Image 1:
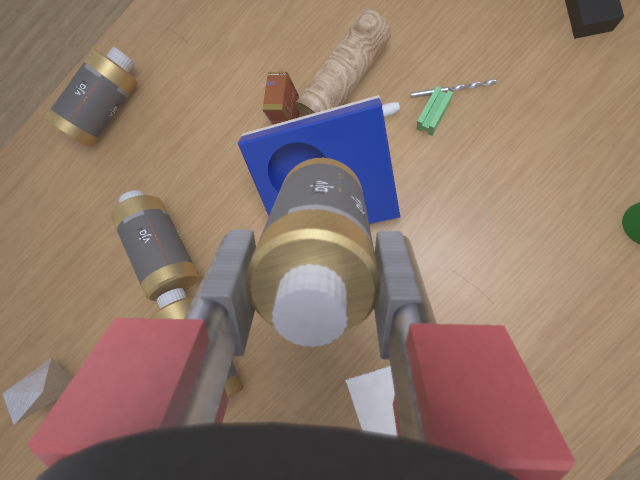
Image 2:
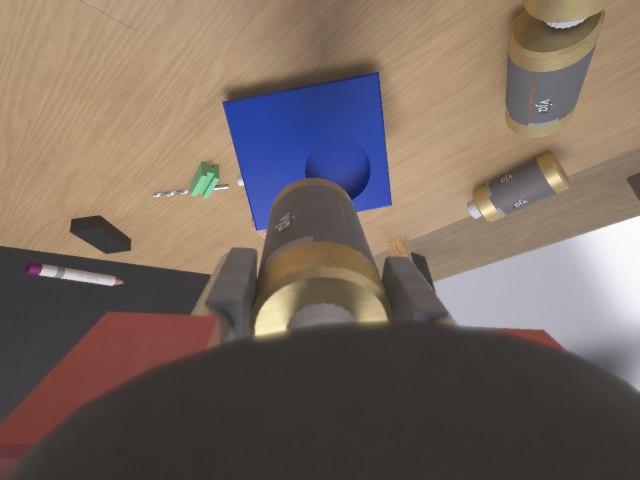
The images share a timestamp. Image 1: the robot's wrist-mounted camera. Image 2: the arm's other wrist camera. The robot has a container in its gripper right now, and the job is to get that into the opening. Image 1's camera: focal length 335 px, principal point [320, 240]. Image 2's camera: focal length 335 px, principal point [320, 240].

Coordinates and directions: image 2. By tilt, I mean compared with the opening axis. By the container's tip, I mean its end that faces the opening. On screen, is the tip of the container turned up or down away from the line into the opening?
up
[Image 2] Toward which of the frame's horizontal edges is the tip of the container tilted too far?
Toward the top edge
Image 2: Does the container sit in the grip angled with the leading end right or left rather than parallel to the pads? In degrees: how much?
0°
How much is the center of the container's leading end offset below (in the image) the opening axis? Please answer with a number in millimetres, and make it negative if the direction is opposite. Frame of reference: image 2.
12.1
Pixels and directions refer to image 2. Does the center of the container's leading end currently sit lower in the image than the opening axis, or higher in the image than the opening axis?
Lower
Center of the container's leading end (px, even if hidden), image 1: [321, 197]
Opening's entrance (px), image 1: [299, 173]
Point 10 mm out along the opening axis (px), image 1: [297, 179]
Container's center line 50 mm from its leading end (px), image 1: [317, 243]
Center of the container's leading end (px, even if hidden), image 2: [312, 217]
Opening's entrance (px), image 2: [338, 171]
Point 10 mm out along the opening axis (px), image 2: [339, 174]
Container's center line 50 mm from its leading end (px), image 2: [317, 272]
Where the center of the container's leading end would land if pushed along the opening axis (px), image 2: [309, 190]
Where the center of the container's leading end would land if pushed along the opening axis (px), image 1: [324, 154]
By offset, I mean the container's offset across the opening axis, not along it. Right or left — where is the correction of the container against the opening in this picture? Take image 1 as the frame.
Left
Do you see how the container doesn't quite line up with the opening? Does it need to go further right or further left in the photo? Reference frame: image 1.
It needs to go further left.
